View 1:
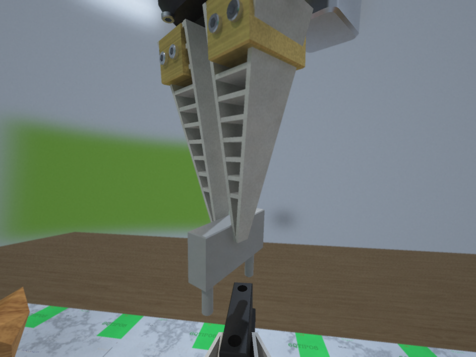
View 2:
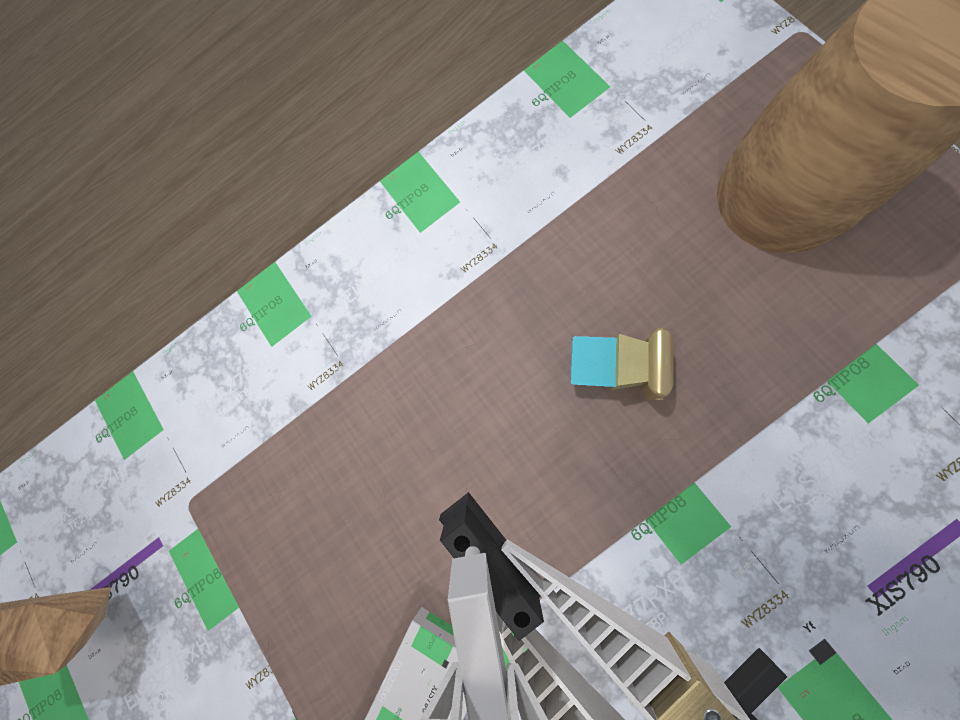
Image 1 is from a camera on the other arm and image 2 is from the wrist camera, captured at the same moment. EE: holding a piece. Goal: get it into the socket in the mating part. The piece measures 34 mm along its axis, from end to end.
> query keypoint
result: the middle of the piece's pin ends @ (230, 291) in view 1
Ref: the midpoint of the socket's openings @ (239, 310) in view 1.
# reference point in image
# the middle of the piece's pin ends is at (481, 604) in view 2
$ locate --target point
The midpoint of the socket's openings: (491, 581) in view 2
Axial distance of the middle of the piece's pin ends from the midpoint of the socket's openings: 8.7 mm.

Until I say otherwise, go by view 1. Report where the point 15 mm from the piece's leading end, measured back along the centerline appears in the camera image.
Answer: (231, 260)

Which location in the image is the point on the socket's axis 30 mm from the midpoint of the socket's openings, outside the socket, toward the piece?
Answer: (237, 247)

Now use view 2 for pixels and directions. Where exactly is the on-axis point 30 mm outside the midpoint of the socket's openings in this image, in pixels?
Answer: (492, 647)

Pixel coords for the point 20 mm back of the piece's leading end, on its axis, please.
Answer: (483, 649)

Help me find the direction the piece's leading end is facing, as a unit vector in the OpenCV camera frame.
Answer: [-0.01, 0.01, 1.00]

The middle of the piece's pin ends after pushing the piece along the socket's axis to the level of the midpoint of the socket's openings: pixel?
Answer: (482, 587)

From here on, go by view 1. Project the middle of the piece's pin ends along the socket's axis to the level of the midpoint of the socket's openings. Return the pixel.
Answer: (231, 309)

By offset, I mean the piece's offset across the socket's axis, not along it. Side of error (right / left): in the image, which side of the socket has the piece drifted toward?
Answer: Left

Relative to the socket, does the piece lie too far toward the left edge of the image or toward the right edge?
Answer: It lies too far toward the left edge.

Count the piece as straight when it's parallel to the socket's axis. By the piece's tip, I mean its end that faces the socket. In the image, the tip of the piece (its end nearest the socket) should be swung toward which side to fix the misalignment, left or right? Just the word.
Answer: right

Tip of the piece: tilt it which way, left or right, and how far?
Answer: 2° to the right

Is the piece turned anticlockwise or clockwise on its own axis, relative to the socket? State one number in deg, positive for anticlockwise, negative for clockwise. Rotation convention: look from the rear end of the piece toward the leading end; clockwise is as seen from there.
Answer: -28

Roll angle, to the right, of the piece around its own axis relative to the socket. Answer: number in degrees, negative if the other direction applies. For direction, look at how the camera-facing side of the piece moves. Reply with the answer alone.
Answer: -28

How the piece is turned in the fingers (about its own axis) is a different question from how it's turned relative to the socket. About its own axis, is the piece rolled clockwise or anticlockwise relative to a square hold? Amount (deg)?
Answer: 11° anticlockwise

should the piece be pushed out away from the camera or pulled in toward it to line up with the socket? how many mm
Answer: pulled in toward the camera, 0.9 mm

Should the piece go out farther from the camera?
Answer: No
